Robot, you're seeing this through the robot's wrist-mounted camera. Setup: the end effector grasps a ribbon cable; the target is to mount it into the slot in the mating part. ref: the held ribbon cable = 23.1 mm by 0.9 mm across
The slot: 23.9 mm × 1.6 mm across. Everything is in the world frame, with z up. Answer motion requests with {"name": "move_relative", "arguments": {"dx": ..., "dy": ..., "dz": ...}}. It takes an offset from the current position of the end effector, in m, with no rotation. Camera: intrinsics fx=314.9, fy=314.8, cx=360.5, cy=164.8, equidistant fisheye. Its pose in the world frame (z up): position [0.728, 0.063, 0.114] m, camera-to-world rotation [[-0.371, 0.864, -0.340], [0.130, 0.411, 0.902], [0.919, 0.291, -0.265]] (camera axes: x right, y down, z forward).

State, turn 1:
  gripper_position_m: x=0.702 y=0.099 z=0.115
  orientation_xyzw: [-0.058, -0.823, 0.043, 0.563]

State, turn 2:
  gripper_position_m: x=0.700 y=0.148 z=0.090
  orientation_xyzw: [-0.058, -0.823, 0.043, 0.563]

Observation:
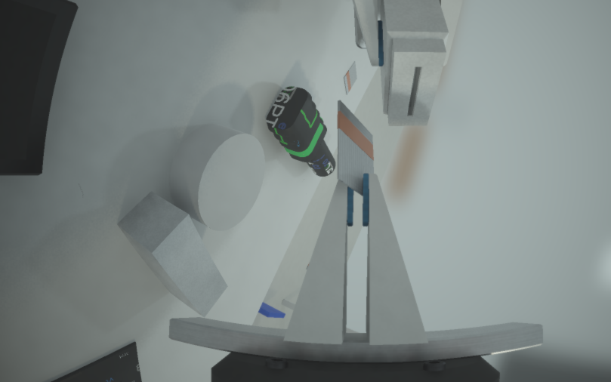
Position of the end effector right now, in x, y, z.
x=0.700 y=0.148 z=0.090

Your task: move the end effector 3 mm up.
{"name": "move_relative", "arguments": {"dx": 0.000, "dy": 0.000, "dz": 0.003}}

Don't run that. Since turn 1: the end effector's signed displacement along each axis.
x=-0.002 y=0.049 z=-0.025
